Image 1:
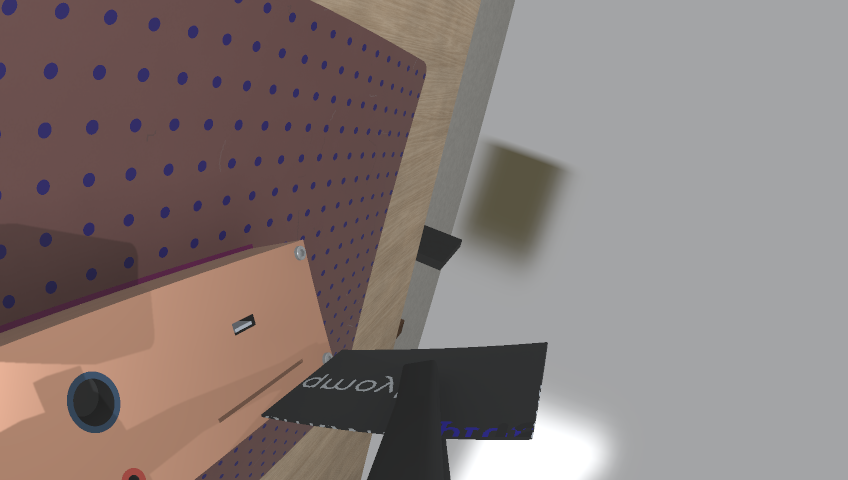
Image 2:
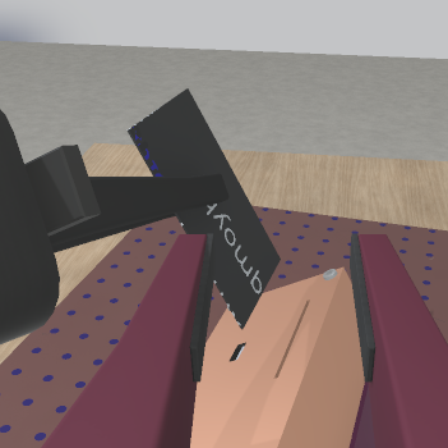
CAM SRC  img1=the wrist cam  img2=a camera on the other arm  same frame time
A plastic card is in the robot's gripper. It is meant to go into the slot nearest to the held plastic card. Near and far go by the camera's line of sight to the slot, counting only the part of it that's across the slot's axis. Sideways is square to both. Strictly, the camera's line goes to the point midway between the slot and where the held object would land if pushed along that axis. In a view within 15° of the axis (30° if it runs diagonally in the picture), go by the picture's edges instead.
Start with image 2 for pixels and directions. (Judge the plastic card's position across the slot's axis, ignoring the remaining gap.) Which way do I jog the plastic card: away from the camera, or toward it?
toward

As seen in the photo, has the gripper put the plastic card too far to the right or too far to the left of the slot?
It has put it too far to the left.
